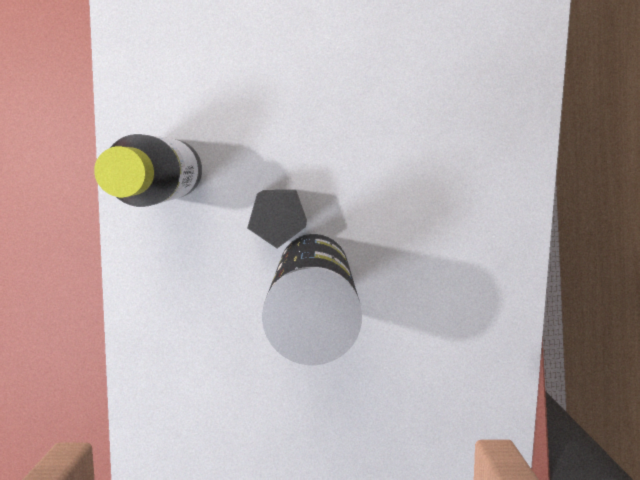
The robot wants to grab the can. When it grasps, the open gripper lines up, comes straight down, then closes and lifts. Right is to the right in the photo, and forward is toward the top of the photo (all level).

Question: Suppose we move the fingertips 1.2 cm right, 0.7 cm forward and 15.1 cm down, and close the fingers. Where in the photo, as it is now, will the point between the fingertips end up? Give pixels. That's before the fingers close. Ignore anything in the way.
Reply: (321, 302)

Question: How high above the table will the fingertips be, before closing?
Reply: 11.4 cm

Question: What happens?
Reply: It's held firmly, and lifts cleanly.

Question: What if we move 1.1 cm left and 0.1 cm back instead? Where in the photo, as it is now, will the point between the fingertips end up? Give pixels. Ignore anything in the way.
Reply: (246, 472)

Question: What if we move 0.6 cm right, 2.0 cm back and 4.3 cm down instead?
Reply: (309, 451)

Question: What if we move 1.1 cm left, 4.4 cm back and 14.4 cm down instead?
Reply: (280, 392)
